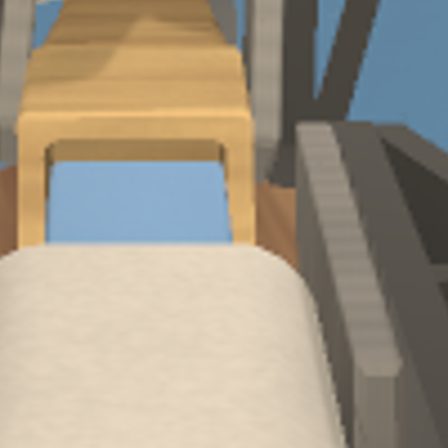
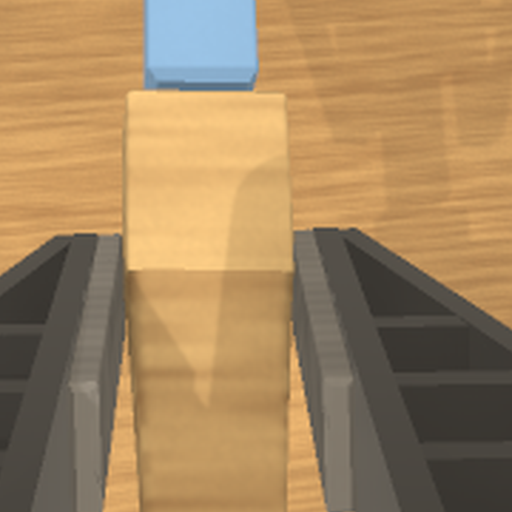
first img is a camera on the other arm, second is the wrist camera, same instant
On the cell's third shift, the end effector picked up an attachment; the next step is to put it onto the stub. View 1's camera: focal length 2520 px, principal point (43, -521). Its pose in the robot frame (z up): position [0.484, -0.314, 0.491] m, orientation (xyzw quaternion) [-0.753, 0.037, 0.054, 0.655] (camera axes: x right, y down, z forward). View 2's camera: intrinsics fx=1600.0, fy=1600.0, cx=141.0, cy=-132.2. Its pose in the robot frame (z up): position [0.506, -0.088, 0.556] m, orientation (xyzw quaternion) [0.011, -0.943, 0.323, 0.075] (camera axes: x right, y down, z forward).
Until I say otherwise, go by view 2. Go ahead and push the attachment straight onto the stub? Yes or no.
Yes. It's lined up and straight, so push it straight on.
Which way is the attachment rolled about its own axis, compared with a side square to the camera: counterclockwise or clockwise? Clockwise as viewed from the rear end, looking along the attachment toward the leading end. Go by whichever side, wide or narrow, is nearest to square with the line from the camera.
clockwise
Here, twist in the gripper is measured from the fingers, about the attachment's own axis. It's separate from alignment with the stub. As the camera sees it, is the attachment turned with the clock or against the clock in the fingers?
with
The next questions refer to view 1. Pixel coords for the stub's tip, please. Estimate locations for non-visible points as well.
(137, 209)
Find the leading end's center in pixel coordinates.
(135, 198)
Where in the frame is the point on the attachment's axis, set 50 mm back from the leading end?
(136, 15)
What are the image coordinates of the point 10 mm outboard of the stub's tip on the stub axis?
(136, 162)
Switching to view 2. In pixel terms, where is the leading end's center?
(202, 111)
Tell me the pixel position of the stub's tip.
(200, 91)
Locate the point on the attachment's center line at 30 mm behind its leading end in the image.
(210, 440)
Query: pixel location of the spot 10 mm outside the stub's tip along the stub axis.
(203, 191)
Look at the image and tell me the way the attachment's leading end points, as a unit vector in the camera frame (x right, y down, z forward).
[0.00, -0.86, 0.51]
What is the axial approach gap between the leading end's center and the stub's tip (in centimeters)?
0.2 cm
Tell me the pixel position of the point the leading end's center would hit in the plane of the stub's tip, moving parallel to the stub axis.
(202, 90)
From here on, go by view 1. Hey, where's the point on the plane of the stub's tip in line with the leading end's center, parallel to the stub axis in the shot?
(136, 208)
